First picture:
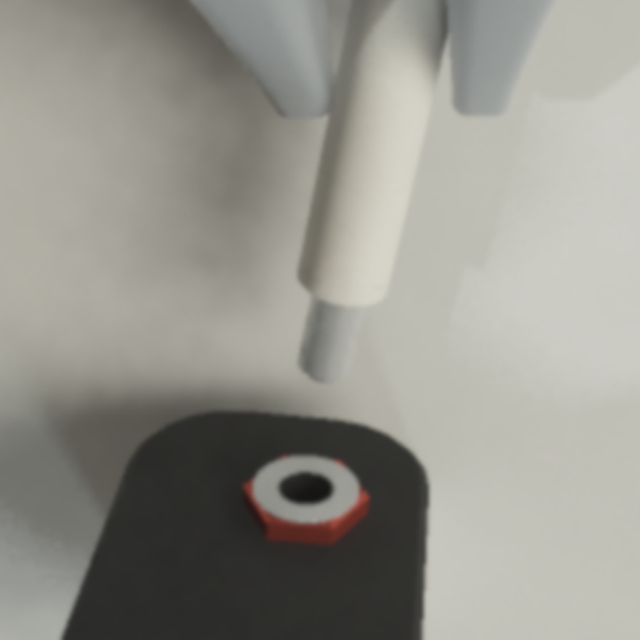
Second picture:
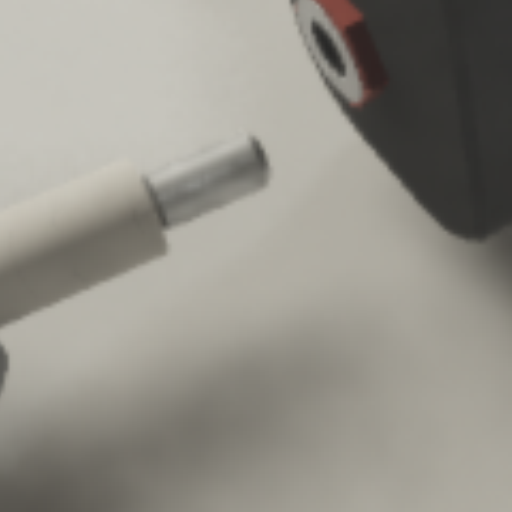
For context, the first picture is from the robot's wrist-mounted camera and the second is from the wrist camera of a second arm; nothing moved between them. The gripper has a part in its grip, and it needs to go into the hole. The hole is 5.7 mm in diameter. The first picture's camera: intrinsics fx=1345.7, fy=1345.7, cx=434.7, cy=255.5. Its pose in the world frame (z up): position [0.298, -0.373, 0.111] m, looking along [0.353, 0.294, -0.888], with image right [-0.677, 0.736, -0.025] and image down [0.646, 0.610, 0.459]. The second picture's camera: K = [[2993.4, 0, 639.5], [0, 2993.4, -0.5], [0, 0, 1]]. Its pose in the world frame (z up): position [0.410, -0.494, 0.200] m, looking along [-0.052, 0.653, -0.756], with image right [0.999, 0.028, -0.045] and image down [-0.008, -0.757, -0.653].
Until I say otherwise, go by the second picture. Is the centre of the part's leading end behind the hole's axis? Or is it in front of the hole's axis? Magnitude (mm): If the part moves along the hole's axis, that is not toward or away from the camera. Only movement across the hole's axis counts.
7.3 mm behind

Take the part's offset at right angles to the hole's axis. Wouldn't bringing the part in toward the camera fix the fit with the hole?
Yes

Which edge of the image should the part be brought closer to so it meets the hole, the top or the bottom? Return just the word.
top

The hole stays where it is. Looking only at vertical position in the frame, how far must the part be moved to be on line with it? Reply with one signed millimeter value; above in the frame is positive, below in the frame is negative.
+5.3 mm

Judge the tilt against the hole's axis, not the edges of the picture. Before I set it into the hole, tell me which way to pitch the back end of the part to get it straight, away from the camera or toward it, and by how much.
Toward the camera by 4.5°

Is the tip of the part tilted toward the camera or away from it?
toward

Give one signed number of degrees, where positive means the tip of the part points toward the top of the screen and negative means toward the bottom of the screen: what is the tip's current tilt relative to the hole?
-6.0

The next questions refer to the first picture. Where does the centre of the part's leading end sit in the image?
[322, 372]

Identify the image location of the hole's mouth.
[306, 488]

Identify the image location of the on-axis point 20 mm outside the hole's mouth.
[316, 316]

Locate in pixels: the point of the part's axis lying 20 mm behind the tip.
[359, 202]

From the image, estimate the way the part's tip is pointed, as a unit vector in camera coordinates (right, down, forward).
[-0.22, 0.86, 0.45]

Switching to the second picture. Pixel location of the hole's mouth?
[328, 48]

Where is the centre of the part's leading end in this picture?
[262, 155]

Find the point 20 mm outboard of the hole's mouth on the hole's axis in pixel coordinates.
[128, 160]

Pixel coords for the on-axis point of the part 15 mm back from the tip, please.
[104, 224]

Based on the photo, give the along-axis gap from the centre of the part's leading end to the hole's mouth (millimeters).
8.1

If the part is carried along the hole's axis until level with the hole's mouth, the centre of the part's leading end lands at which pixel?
[339, 112]

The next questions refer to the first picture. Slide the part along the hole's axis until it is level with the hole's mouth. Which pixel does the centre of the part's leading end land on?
[318, 436]
